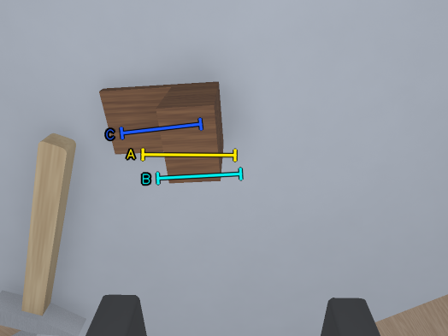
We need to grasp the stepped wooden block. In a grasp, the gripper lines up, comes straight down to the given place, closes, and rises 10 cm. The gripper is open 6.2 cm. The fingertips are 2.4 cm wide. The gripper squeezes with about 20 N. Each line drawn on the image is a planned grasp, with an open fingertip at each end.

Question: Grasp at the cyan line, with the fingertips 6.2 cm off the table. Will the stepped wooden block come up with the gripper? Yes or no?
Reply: Yes
